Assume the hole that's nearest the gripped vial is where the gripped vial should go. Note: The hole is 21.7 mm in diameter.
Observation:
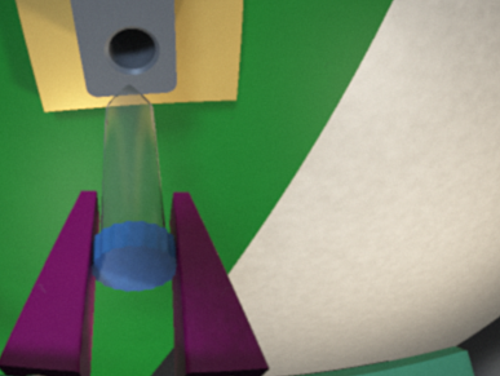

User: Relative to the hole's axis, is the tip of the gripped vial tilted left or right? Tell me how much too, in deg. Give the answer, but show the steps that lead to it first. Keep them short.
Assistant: Tip at [128, 89]
50 mm back along its center line: [131, 173]
If it were straight, that would be at [125, 174]
The difference has a component of 6.2 px right
At about 3.12 px/mm, that's 6.2 / 3.12 = 2.0 mm
Its tail end leans asin(2.0 / 50) = 2° that way, so its tip points left
So: Left, 2 degrees
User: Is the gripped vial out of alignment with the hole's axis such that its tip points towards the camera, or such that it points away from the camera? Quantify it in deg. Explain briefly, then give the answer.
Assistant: If it were straight, the gripped vial would be seen about 33° from end-on
It's seen about 33° from end-on
Its tail end leans 33 - 33 = 0°
So: 0 degrees
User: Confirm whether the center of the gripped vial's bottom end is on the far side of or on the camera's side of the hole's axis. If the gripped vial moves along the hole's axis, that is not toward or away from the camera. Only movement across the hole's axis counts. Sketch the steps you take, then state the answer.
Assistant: Tip at [128, 89], hole at [131, 51]
Gap along the axis ≈ 24.8 mm
Pushed straight in, it lands at [130, 61]
Its miss has a component of 10.1 px away from the camera
Scale that way ≈ 1.88 px/mm
Offset = 10.1 / 1.88 = 5.4 mm
So: Far side
